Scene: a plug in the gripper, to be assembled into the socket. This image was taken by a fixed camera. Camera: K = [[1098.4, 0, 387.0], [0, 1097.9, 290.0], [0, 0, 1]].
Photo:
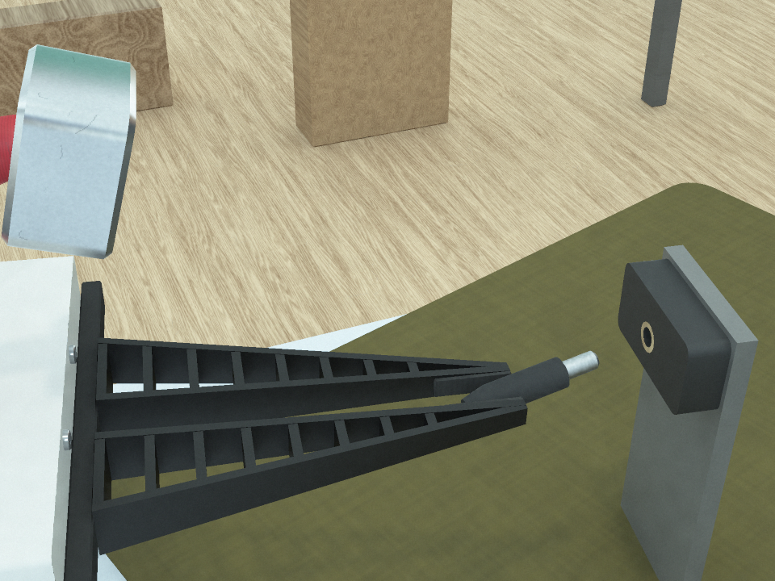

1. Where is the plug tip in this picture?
(595, 358)

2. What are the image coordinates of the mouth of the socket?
(647, 337)

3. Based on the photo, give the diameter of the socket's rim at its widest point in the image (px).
21 px

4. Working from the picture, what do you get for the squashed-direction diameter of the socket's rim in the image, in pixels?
8 px

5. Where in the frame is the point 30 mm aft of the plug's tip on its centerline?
(500, 395)

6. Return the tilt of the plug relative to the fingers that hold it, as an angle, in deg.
14°

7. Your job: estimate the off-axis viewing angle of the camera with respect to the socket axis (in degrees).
68°

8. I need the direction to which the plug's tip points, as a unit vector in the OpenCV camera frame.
[0.92, -0.33, 0.22]

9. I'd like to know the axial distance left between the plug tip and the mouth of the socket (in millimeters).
17 mm

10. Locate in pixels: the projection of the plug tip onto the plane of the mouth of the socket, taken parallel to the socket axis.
(651, 352)

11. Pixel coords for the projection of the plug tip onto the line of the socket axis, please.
(592, 343)

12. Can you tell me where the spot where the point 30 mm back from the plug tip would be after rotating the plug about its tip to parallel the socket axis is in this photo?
(493, 371)

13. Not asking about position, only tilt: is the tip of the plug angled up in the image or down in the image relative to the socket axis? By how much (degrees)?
Up, 13°

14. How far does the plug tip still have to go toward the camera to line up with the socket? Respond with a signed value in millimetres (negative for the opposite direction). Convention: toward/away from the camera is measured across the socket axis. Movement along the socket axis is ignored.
-1

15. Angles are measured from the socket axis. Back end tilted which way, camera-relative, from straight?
Toward the camera.

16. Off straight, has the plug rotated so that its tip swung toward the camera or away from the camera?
Away from the camera
